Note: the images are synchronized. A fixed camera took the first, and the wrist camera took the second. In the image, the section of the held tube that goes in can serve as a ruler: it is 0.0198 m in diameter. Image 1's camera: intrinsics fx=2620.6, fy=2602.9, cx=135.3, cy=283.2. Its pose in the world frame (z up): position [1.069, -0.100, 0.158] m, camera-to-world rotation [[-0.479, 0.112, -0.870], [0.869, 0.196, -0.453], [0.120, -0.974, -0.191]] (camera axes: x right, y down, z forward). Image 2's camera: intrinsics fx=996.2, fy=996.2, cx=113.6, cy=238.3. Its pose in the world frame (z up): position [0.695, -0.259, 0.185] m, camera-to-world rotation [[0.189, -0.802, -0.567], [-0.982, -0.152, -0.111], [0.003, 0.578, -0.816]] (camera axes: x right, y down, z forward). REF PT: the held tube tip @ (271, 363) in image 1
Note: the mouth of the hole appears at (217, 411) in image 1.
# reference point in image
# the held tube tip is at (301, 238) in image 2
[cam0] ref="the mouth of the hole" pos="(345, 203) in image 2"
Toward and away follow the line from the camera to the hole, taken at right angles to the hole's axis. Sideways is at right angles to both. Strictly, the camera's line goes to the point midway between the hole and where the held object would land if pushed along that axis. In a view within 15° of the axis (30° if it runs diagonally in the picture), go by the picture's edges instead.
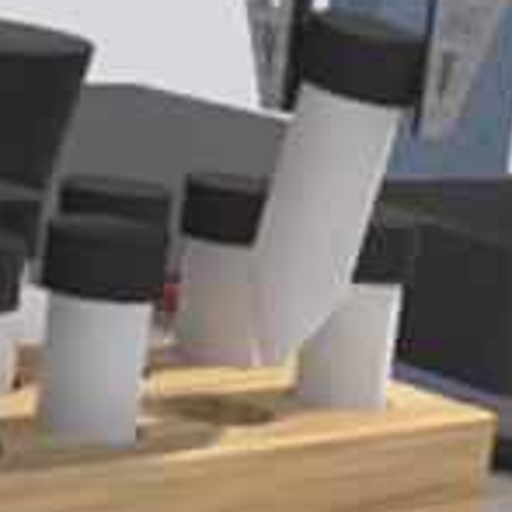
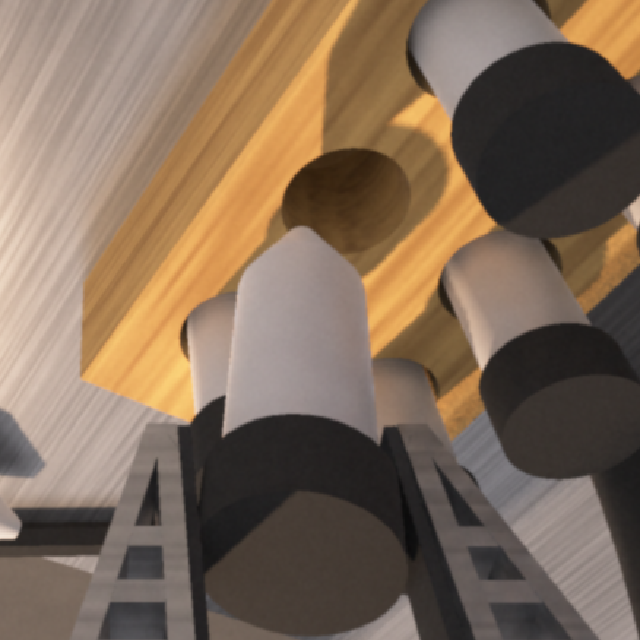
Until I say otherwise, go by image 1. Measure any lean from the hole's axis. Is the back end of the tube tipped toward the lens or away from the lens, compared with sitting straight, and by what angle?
Toward the lens, 6°
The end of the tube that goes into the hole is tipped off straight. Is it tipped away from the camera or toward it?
away
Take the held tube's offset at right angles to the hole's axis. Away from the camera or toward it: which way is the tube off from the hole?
toward
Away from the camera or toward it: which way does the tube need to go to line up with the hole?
away
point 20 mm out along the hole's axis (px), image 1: (229, 315)
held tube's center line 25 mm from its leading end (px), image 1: (306, 247)
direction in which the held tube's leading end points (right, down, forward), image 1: [-0.26, 0.92, 0.29]
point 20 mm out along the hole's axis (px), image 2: (368, 269)
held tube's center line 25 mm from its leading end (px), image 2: (300, 325)
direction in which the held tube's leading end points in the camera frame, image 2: [0.16, -0.52, 0.84]
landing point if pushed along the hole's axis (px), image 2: (291, 200)
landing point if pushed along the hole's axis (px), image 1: (264, 420)
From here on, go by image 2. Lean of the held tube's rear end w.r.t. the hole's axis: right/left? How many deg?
8° left
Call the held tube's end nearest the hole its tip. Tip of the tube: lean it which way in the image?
Left
